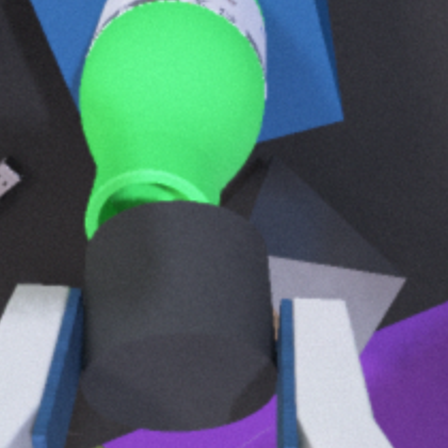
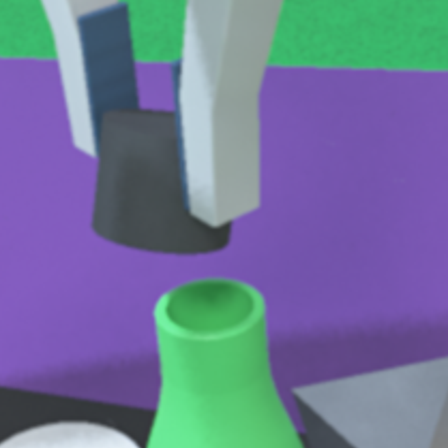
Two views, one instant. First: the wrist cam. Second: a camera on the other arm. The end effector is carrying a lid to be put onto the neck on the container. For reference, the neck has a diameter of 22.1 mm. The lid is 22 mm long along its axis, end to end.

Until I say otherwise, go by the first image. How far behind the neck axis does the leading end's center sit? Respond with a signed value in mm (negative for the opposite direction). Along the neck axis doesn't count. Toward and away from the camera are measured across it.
-7
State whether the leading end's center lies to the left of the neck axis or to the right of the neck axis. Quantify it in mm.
5 mm right
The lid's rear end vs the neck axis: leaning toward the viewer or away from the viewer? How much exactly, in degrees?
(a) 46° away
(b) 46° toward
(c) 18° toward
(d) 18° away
d
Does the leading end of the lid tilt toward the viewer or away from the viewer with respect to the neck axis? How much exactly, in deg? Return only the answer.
18° toward
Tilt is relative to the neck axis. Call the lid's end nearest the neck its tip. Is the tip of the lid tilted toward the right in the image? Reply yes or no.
no
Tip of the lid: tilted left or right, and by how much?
Left by 8°
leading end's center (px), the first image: [177, 258]
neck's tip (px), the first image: [151, 229]
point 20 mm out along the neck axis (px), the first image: [139, 300]
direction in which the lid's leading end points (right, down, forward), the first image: [-0.06, -0.85, 0.52]
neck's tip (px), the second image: [209, 306]
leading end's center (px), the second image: [160, 234]
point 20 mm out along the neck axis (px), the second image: [202, 222]
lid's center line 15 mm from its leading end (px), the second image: [169, 160]
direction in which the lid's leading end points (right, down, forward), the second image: [-0.15, 0.95, 0.28]
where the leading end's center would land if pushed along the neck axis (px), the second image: [168, 307]
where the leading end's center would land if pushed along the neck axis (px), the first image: [184, 198]
